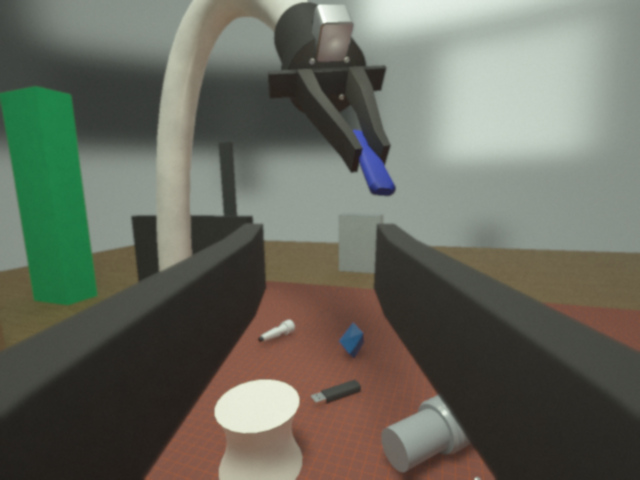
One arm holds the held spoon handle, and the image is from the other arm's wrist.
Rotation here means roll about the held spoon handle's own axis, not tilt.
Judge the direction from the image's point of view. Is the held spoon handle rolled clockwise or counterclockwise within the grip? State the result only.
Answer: Clockwise
